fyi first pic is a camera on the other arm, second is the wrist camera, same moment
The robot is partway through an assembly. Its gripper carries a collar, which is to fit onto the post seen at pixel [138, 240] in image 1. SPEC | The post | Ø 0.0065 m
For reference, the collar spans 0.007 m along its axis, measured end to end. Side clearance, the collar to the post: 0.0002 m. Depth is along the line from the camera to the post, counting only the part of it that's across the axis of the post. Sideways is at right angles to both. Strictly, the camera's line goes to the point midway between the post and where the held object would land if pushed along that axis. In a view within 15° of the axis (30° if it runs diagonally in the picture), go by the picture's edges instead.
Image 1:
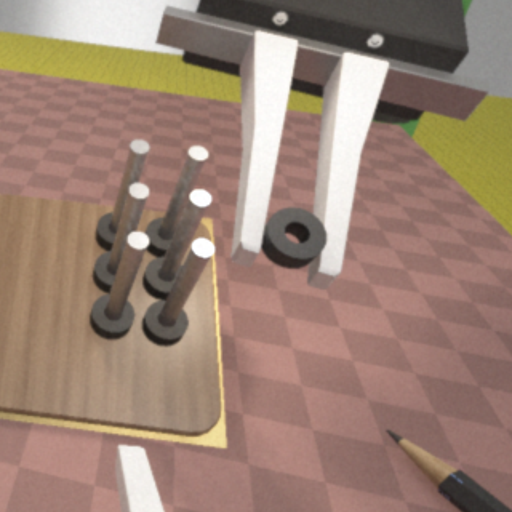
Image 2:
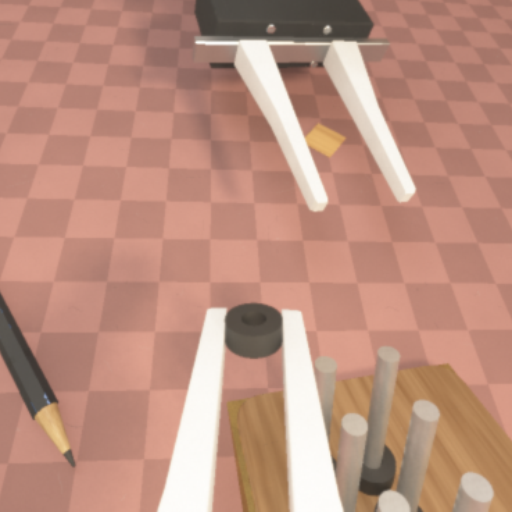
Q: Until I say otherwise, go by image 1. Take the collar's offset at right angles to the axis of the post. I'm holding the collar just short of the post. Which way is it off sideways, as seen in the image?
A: Right.
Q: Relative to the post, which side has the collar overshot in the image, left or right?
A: Right
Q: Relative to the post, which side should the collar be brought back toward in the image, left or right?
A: Left
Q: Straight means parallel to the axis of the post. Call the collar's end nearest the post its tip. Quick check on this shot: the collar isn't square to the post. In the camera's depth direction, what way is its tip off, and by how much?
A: Away from the camera, 7.3°
